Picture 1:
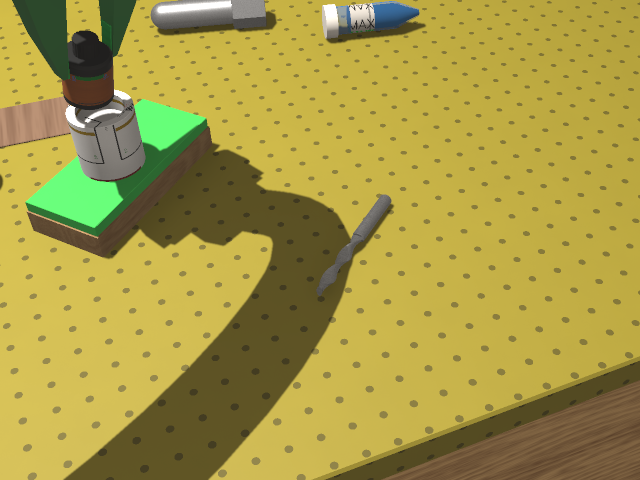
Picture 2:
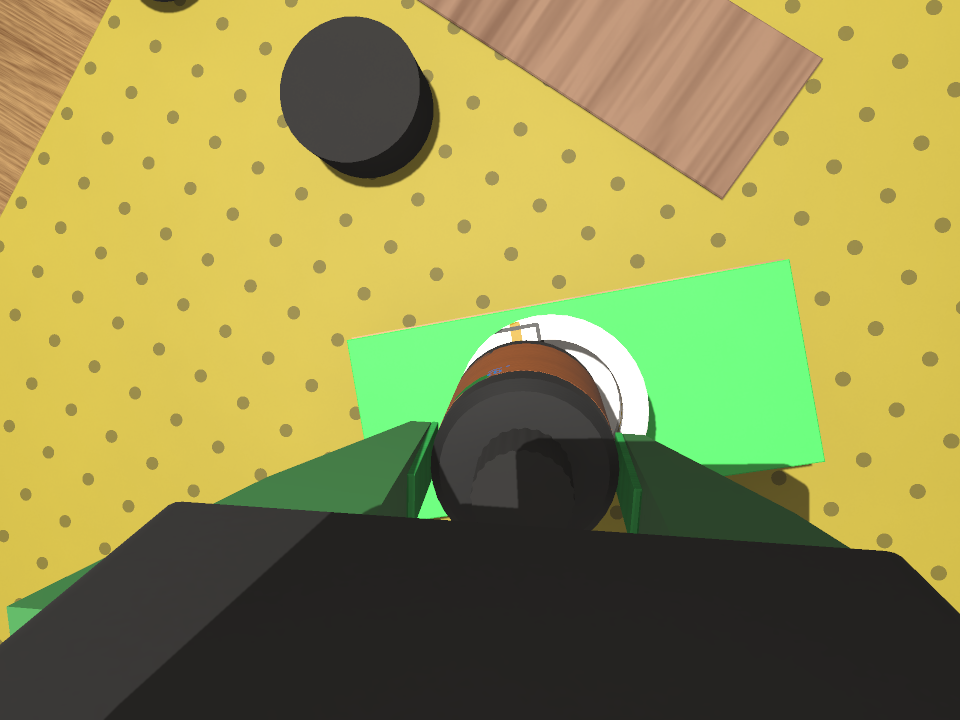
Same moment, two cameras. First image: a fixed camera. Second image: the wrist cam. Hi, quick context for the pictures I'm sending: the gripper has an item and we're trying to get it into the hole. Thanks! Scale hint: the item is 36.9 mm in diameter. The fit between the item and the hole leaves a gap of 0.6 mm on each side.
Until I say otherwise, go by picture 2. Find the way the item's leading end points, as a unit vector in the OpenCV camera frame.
[0.08, -0.22, 0.97]

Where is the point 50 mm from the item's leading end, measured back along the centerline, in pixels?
(522, 494)

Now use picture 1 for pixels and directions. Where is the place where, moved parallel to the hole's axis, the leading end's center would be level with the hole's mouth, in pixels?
(93, 110)

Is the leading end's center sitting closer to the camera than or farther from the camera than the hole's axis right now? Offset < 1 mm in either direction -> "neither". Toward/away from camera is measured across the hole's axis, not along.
Closer

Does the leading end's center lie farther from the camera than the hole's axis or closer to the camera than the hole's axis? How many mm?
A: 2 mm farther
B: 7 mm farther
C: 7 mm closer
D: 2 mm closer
D

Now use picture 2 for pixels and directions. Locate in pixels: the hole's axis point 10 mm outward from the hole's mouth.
(549, 414)

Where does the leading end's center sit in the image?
(526, 411)

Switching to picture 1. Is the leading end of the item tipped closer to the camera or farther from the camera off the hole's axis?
Farther

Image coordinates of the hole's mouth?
(99, 107)

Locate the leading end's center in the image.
(88, 95)

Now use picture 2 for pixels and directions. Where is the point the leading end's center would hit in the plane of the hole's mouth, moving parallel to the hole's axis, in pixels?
(530, 405)

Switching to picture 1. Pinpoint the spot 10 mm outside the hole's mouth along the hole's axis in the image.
(96, 97)

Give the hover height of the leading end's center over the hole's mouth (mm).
14 mm

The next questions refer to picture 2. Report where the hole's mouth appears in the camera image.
(551, 410)

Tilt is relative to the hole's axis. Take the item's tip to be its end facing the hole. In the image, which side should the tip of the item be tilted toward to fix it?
Right

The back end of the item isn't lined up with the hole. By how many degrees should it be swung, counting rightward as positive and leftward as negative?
-3°
